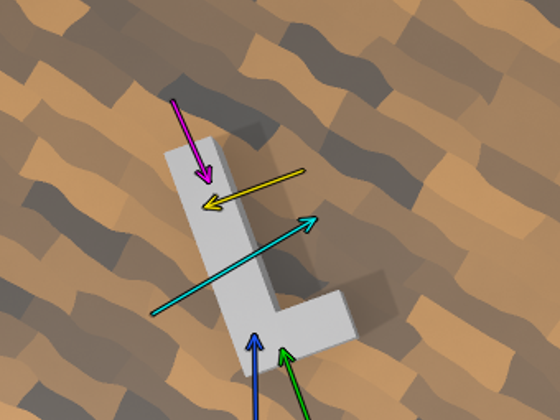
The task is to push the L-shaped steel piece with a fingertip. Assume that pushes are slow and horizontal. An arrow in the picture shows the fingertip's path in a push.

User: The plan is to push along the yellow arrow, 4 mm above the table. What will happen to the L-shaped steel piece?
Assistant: It slides, and turns counterclockwise by about 20° (seen from above).
